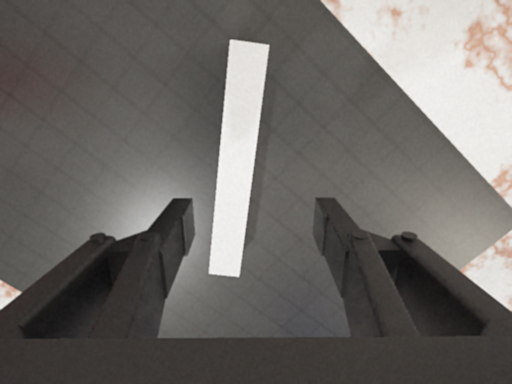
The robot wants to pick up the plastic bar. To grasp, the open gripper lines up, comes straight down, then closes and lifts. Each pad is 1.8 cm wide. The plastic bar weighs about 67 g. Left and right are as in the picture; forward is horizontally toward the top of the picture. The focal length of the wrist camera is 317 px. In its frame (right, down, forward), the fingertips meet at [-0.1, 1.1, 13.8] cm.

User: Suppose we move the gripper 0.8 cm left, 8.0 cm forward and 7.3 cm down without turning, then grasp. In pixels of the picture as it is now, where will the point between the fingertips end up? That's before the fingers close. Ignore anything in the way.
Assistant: [239, 31]

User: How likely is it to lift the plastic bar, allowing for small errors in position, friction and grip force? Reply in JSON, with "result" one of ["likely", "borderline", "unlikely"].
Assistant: {"result": "borderline"}
